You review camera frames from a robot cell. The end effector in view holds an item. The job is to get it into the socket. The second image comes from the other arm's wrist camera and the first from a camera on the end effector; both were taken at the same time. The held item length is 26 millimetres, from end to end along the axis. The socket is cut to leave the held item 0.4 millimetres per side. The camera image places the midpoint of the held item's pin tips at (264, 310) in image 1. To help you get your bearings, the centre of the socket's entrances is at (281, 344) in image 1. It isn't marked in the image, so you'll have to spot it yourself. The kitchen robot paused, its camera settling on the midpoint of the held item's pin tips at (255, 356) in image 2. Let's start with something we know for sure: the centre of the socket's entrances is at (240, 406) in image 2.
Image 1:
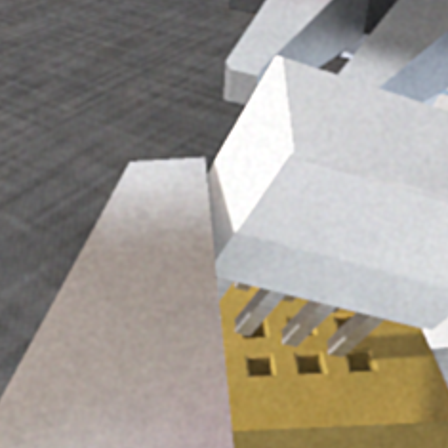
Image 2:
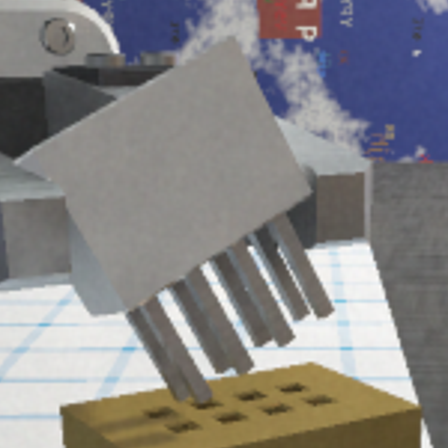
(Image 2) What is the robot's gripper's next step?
Tilt the item's tail end 28° right, pivoting on its bottom. Shift the item 1.6 mm left and 0.7 mm closer to the camera. Then slide it straight in.
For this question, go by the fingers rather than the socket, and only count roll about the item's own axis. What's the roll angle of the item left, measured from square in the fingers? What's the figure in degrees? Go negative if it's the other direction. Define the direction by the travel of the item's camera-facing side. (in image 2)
+4
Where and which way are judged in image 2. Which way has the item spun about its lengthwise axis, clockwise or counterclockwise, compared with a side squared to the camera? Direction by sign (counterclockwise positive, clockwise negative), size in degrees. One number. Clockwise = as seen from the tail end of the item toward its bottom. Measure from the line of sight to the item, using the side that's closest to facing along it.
+22
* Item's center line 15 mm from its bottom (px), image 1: (337, 224)
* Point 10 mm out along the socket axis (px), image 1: (282, 271)
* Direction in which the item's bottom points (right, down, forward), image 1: [-0.33, 0.68, 0.66]
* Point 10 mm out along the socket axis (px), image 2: (237, 305)
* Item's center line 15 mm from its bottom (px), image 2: (178, 217)
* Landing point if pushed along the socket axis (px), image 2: (256, 403)
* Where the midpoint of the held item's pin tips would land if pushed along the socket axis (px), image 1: (264, 344)
